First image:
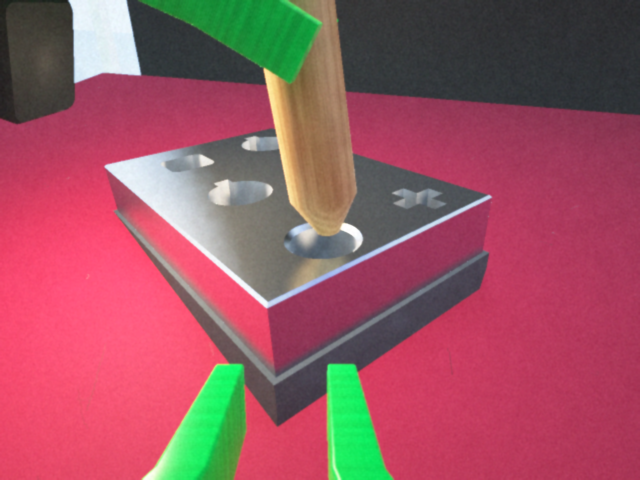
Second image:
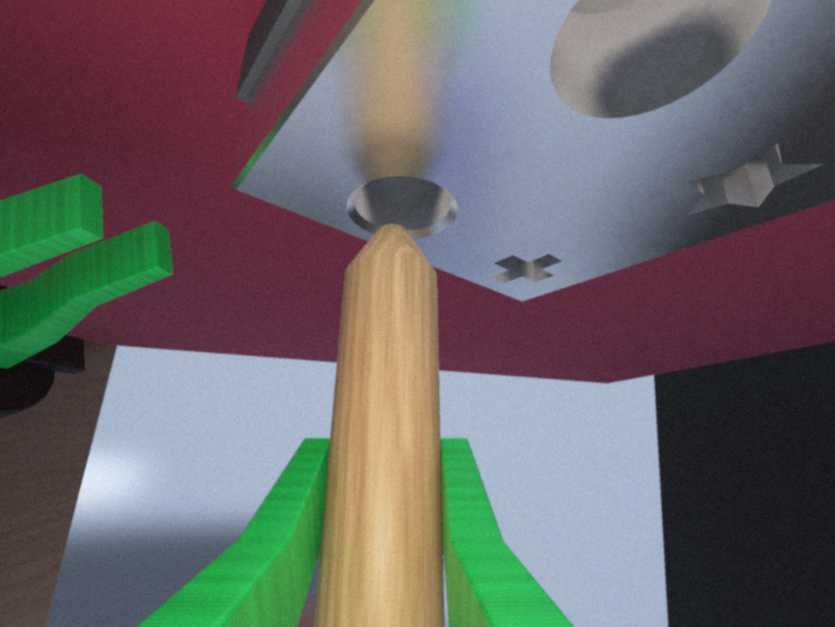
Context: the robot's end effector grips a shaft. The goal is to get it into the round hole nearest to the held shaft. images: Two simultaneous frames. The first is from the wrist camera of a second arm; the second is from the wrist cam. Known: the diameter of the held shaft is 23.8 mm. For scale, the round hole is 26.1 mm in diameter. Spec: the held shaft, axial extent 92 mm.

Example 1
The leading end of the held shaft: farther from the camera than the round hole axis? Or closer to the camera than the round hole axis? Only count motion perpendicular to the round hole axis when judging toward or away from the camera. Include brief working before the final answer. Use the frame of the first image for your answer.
The first image: tip at (328, 230), round hole at (322, 238)
The second image: tip at (392, 233), round hole at (402, 211)
Let g be the gap along the axis, d the offset away from the first image's camera, and s the offset to the right in the first image
s ≈ 2.3 mm
In the first image it looks 2.8 mm out along the axis: 0.88 g + 0.48 d = 2.8
In the second image it looks -2.6 mm across the axis (right is positive): 0.97 d + 0.23 s = -2.6
Solving: g = 4.9 mm, d = -3.2 mm
Answer: closer
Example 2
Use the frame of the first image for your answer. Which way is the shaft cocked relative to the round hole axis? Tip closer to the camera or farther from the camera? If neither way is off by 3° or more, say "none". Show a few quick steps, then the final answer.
Tip at (328, 230)
50 mm back along its center line: (306, 89)
If it were straight, that would be at (323, 88)
The difference has a component of 0.6 px farther from the camera
At about 0.53 px/mm, that's 0.6 / 0.53 = 1.1 mm
Its rear end leans asin(1.1 / 50) = 1° that way, so its tip points closer to the camera
Answer: none
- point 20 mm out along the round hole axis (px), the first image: (320, 189)
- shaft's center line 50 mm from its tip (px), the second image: (386, 417)
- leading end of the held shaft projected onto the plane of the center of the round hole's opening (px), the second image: (392, 217)
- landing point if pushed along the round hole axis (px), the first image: (329, 242)
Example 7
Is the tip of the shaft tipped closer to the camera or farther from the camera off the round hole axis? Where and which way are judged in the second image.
farther
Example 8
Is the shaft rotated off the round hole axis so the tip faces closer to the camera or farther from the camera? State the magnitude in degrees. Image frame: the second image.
farther, 6°
